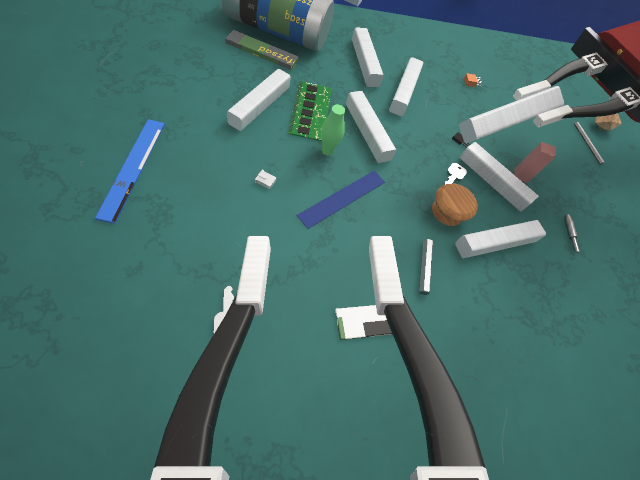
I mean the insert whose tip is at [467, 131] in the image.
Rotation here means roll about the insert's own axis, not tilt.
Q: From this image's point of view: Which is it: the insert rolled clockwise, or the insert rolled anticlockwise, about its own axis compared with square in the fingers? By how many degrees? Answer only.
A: Clockwise, 28.2°

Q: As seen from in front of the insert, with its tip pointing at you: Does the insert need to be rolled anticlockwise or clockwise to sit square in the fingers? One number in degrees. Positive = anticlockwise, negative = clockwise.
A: 28.2

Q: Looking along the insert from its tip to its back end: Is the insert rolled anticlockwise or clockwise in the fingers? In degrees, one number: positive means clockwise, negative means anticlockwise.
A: 28.2

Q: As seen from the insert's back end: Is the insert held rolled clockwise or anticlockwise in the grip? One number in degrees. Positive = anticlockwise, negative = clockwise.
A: 28.2
